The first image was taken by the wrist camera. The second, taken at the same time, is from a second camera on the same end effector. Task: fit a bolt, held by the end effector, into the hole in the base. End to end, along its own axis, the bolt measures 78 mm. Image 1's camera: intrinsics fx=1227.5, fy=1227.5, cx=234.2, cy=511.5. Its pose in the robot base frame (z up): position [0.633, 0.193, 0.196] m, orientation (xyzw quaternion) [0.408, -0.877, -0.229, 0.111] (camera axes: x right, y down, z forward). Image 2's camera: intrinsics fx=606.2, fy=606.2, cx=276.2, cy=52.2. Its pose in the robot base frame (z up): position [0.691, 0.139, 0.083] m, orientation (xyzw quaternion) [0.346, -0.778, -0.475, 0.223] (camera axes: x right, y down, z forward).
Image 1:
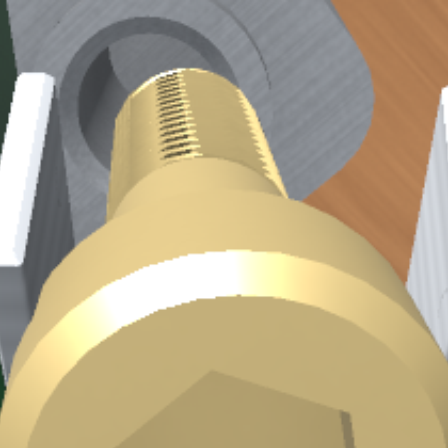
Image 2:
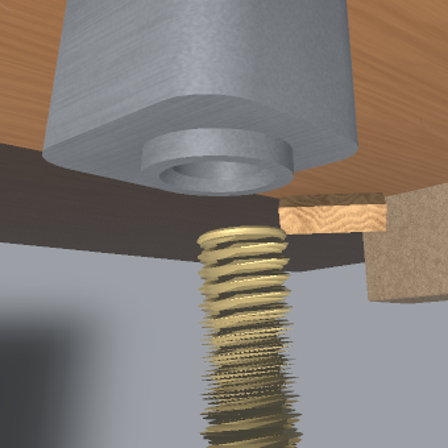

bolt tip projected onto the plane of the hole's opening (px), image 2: (242, 178)
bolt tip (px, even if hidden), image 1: (188, 143)
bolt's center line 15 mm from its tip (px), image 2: (246, 328)
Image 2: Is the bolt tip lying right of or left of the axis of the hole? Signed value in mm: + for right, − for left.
4.5
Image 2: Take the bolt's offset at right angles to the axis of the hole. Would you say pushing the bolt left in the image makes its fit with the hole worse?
No
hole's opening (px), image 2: (217, 178)
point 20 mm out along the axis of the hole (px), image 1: (140, 158)
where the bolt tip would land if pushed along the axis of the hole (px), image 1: (190, 123)
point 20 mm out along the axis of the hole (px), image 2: (214, 297)
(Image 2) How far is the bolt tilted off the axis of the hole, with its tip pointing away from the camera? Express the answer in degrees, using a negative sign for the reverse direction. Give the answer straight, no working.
0.3
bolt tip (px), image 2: (242, 234)
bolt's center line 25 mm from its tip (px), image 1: (197, 208)
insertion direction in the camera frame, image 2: [-0.02, -0.89, 0.45]
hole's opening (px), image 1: (150, 115)
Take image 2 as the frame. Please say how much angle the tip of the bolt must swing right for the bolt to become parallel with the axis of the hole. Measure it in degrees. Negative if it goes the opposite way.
3.2
